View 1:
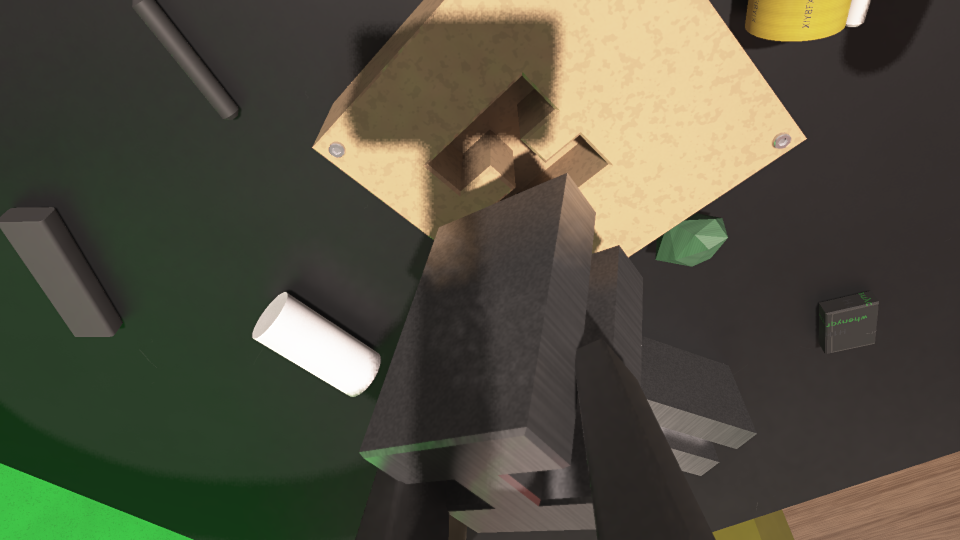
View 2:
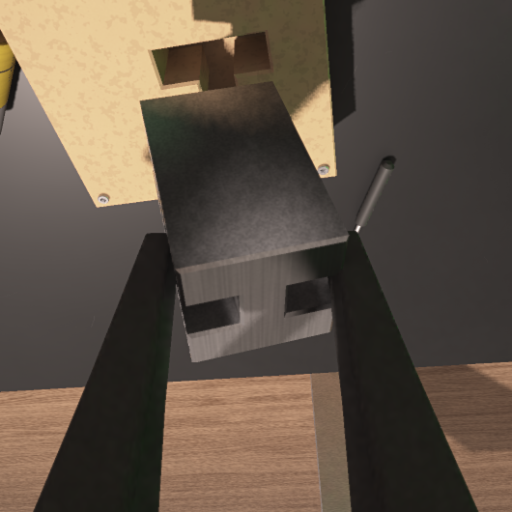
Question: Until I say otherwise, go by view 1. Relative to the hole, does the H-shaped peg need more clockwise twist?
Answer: No.

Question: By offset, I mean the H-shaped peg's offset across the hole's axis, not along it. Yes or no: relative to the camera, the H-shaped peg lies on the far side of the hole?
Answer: Yes

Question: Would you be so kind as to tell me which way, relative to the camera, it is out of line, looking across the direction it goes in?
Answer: Away from the camera

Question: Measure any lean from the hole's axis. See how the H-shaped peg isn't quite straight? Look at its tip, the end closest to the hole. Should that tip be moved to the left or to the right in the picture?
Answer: Left

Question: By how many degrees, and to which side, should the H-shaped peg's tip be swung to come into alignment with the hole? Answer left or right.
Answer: 12.1 degrees, left

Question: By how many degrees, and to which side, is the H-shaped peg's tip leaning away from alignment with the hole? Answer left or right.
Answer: 12.1 degrees, right

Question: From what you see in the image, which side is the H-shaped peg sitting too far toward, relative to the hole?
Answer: The right

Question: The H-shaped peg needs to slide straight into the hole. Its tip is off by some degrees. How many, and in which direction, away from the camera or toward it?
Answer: 6.7 degrees, toward the camera.
